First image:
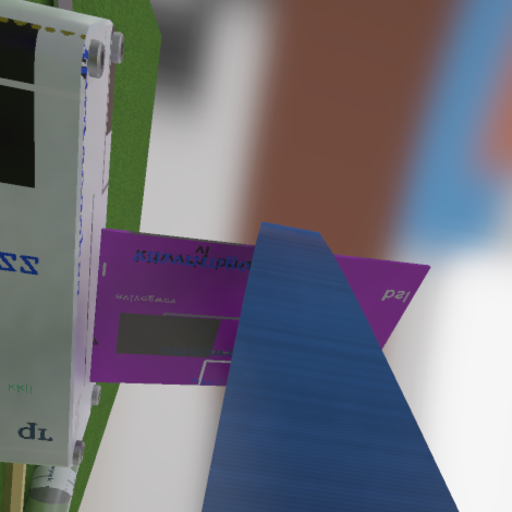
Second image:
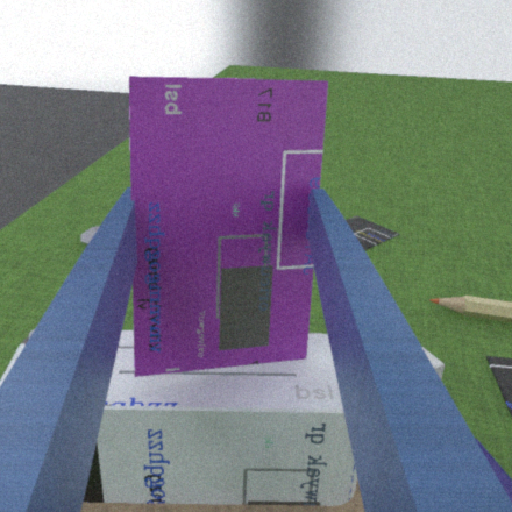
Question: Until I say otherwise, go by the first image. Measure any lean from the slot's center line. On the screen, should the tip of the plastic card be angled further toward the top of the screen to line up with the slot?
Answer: Yes
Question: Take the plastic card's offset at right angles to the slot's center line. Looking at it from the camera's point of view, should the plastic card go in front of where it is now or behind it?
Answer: front
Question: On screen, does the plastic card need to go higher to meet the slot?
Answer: Yes
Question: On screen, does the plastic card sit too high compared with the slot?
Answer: No
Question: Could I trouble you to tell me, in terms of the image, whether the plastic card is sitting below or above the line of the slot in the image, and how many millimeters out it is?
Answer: Below, 3.6 mm
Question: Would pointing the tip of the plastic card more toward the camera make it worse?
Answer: Yes
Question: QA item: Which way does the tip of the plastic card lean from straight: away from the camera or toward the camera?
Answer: The tip leans 8° toward the camera.
